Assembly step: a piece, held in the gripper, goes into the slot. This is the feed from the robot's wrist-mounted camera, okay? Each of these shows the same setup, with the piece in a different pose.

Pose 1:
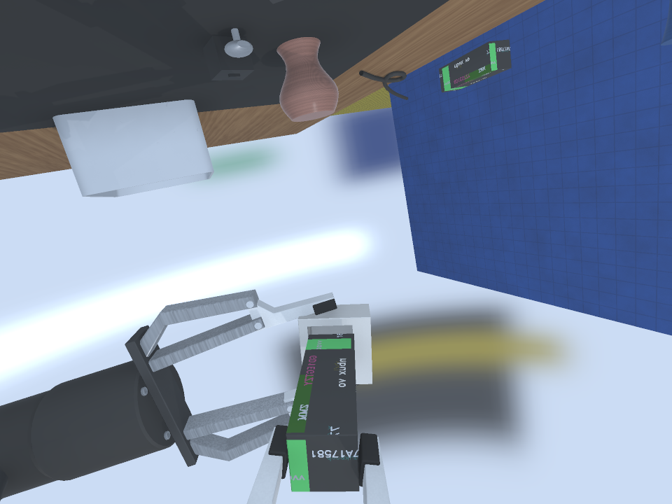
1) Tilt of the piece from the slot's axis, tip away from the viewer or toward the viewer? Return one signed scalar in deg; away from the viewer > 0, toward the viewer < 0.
0

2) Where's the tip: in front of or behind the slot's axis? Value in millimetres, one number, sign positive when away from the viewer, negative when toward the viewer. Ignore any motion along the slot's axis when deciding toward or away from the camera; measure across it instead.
+2

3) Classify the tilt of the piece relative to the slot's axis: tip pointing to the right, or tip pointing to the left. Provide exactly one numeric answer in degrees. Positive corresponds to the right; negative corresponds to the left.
0

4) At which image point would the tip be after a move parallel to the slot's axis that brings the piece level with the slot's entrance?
(333, 348)

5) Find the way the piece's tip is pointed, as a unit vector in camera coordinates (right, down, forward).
[0.04, -0.25, 0.97]

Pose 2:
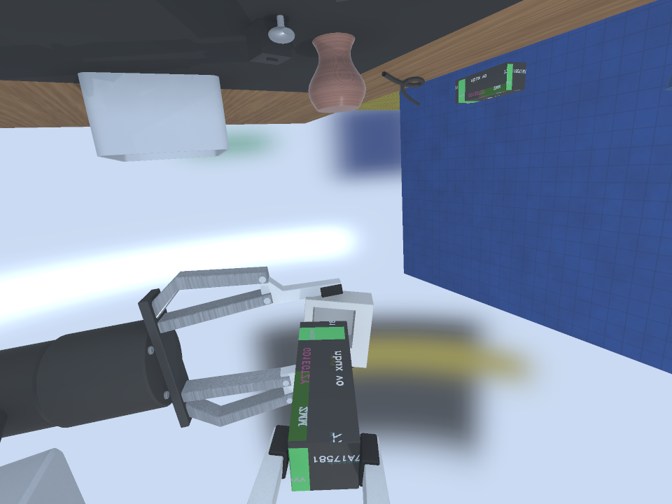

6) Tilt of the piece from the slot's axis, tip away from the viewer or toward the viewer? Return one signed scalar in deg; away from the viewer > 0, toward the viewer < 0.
-8

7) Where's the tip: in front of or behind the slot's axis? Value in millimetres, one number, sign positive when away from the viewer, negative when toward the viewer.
-3

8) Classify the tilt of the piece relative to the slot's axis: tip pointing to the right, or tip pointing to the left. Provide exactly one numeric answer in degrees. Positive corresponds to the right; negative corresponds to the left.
-4

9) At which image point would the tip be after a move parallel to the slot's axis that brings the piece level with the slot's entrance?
(325, 323)

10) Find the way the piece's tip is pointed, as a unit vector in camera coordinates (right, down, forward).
[-0.04, -0.39, 0.92]

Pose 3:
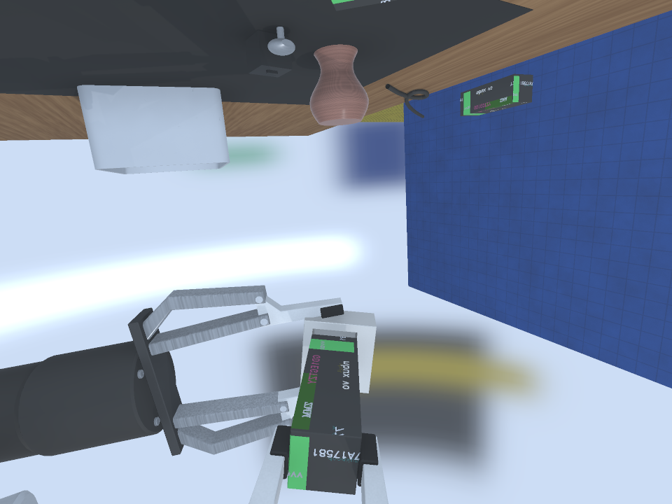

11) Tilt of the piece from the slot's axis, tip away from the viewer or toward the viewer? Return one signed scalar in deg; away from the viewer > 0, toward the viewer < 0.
0

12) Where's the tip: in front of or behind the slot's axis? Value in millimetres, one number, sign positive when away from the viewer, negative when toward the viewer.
0

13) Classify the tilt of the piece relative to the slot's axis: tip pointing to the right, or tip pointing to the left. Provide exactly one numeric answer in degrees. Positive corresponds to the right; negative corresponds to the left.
0

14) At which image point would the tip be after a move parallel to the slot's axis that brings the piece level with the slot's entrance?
(333, 350)

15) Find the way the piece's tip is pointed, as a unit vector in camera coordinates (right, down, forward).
[0.04, -0.23, 0.97]

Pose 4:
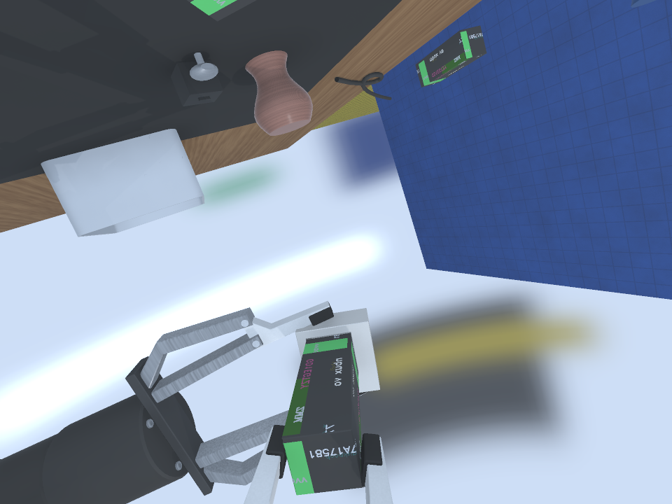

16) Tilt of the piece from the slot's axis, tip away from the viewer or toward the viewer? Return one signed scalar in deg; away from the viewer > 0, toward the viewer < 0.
0

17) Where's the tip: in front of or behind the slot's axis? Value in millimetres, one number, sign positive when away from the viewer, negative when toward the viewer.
0

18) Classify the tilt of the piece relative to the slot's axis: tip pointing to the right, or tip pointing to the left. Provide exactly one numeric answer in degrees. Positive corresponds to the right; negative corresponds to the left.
0

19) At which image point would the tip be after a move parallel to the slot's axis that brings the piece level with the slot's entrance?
(332, 355)

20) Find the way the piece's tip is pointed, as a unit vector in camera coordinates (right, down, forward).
[0.04, -0.23, 0.97]

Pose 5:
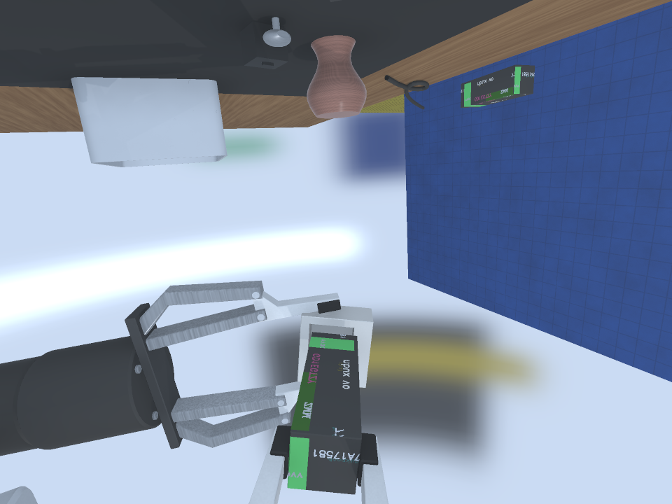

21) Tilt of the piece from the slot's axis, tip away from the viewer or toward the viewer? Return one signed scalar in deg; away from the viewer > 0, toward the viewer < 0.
0

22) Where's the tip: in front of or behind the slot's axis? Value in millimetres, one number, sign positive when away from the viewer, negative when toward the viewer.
+1

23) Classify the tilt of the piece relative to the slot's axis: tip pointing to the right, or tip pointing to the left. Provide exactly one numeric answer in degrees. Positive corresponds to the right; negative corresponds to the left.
0

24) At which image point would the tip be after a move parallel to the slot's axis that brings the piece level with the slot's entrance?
(333, 347)

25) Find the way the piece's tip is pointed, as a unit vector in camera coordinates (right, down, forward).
[0.04, -0.25, 0.97]

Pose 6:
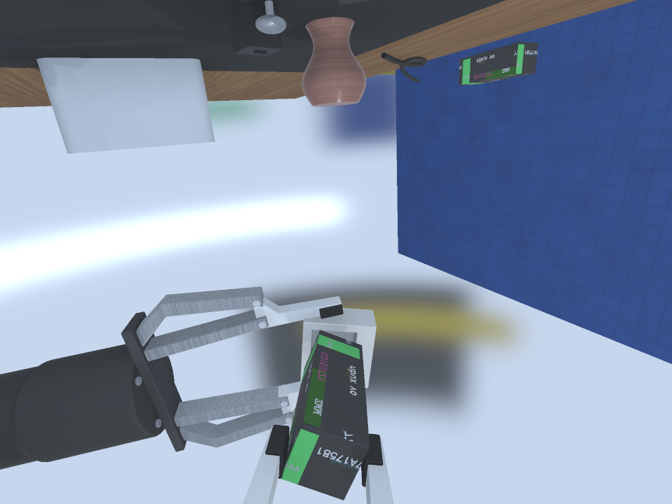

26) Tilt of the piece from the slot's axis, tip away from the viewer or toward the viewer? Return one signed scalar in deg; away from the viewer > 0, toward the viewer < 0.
+7

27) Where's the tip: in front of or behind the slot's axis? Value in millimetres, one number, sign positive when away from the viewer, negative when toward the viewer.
0

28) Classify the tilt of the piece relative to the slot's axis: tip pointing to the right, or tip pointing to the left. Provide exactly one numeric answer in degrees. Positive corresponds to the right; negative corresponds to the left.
+2

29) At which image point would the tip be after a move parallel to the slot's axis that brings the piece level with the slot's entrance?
(333, 350)

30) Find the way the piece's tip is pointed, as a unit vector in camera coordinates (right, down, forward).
[0.04, -0.23, 0.97]

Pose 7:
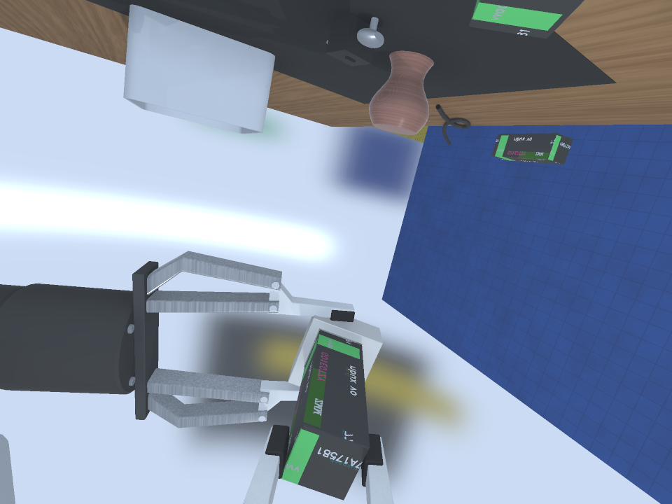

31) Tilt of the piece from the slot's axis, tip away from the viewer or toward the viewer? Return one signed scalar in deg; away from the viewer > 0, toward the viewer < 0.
0

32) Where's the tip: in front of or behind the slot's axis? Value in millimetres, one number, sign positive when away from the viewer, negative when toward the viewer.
0

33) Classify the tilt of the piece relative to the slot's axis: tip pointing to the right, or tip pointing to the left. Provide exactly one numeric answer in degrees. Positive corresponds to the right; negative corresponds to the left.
+1

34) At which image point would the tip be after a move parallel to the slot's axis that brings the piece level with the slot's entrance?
(333, 355)

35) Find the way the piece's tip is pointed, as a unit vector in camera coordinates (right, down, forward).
[0.04, -0.23, 0.97]

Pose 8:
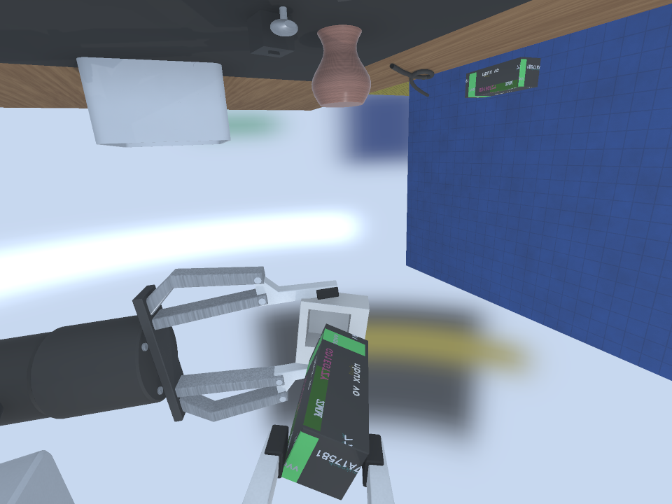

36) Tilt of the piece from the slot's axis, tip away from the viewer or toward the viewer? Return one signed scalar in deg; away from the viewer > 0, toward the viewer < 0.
0

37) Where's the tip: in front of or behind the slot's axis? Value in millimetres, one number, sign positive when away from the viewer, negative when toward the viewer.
+1

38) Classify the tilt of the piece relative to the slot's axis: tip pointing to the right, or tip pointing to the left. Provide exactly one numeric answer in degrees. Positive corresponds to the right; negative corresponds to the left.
+2

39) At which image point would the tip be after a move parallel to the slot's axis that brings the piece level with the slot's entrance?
(339, 332)

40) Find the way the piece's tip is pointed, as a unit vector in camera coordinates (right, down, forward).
[0.08, -0.30, 0.95]
